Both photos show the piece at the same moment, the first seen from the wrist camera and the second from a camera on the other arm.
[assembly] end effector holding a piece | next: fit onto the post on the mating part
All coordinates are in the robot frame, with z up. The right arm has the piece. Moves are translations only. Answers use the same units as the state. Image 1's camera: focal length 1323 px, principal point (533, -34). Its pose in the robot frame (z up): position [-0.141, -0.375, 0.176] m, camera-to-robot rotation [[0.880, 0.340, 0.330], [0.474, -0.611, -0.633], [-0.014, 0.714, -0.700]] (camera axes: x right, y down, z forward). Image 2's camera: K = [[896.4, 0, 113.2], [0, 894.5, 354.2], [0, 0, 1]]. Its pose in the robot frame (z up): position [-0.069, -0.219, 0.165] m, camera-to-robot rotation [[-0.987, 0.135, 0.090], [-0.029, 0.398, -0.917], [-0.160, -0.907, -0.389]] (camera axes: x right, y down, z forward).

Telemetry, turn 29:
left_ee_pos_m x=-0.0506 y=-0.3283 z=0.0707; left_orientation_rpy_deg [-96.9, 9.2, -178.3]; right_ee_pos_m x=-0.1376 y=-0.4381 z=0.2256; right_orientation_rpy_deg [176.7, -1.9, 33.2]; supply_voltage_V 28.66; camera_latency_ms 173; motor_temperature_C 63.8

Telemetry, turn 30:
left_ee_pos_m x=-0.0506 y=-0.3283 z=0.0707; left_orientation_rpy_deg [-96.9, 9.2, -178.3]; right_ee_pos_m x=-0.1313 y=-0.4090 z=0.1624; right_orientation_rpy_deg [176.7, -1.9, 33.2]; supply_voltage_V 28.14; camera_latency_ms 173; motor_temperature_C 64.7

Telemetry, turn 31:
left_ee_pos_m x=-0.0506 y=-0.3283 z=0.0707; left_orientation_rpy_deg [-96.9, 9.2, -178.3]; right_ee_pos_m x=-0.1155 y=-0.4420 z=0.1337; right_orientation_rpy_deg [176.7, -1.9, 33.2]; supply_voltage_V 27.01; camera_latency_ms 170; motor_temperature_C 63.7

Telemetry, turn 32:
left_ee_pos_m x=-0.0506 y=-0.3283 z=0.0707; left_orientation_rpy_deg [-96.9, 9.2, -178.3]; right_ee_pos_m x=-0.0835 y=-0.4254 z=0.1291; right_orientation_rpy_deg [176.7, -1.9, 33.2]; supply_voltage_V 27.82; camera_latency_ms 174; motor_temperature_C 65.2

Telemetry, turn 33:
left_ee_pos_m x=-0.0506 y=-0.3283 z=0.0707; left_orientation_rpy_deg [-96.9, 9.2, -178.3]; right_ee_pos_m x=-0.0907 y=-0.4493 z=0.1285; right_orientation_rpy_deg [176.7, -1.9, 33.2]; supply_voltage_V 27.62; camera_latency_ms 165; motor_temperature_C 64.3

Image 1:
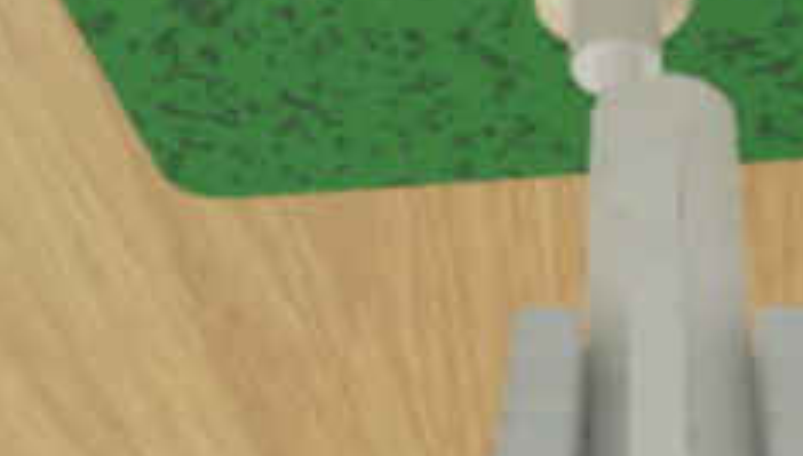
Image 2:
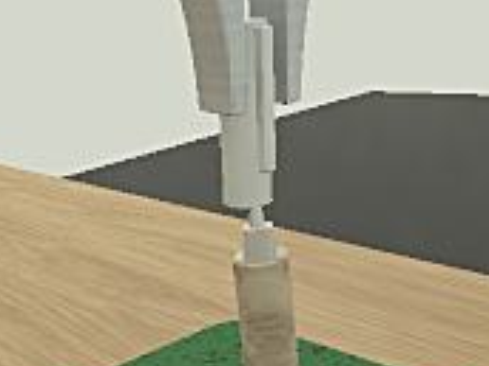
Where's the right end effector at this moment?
x=-0.0907 y=-0.4493 z=0.1285
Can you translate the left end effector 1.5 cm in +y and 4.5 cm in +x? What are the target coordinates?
x=-0.0056 y=-0.3133 z=0.0707
